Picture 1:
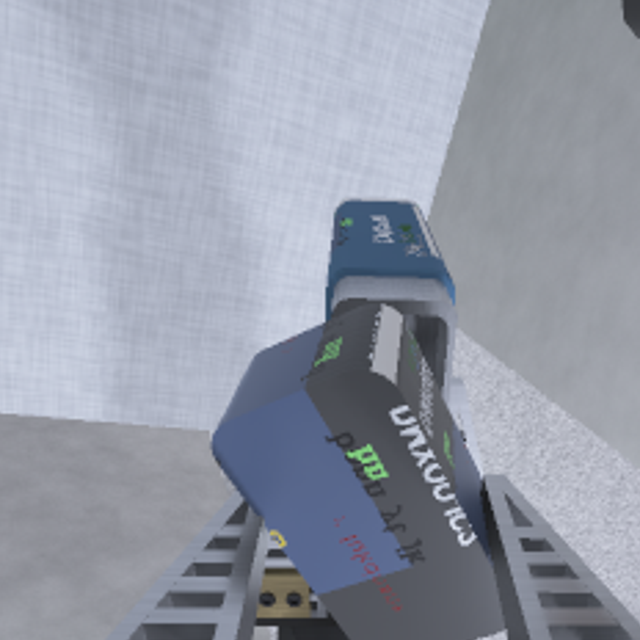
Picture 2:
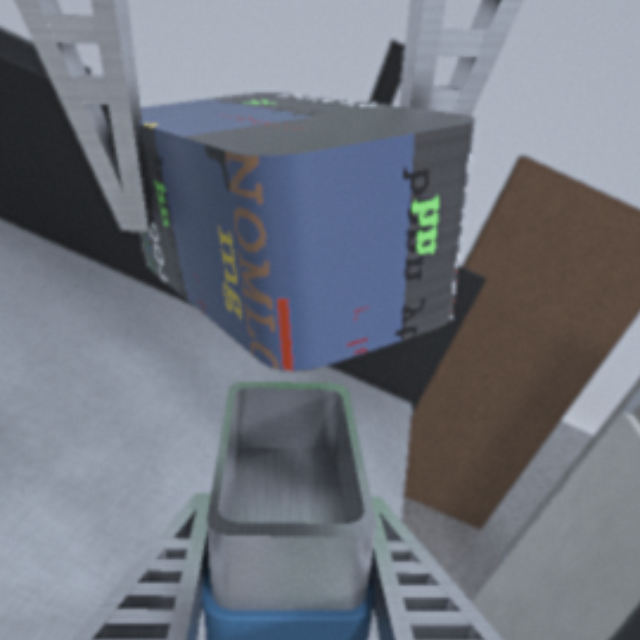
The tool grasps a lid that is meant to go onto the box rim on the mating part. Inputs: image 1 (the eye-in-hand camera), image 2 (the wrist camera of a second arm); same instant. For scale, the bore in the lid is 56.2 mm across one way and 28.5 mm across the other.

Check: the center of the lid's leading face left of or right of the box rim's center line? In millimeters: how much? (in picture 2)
left, 2.7 mm

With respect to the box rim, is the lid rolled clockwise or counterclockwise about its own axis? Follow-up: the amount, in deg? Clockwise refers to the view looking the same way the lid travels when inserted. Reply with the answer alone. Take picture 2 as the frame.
counterclockwise, 28°

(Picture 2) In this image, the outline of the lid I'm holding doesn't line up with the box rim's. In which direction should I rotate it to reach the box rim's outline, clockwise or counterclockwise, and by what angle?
Clockwise, 28°.

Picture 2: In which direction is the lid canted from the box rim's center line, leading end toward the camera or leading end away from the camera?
away

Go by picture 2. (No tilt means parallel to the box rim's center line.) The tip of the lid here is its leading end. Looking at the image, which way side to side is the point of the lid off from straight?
Right

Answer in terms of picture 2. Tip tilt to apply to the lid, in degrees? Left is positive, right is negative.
+6°

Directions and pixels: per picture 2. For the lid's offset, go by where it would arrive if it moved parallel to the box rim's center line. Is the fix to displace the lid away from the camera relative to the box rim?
No

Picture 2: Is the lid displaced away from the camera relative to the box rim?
Yes

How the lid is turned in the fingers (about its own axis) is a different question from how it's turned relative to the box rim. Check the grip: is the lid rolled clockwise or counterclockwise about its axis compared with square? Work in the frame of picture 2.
counterclockwise

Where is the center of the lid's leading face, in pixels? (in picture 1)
(384, 456)

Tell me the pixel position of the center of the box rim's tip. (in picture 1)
(389, 414)

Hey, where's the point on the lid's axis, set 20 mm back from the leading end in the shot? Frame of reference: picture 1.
(377, 522)

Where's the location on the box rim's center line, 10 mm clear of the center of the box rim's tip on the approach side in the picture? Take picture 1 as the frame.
(392, 434)

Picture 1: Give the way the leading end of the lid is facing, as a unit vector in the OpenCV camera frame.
[0.07, -0.60, 0.80]

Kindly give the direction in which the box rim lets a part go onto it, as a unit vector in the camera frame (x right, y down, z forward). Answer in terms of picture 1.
[-0.04, -0.54, 0.84]

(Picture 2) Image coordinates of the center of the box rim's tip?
(290, 443)

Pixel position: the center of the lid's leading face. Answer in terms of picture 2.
(279, 285)

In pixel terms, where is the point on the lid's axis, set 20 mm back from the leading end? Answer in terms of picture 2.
(268, 151)

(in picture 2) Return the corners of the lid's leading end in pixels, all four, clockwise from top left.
(139, 260), (279, 229), (469, 318), (280, 382)

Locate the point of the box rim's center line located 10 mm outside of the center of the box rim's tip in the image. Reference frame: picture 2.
(292, 397)

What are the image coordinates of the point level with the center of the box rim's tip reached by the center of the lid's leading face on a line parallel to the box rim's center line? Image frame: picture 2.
(277, 430)

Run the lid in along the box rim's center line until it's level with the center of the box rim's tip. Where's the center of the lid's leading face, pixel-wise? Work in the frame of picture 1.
(379, 394)

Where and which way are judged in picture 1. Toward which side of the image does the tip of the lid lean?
Right

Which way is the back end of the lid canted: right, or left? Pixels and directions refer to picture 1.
It's canted left.
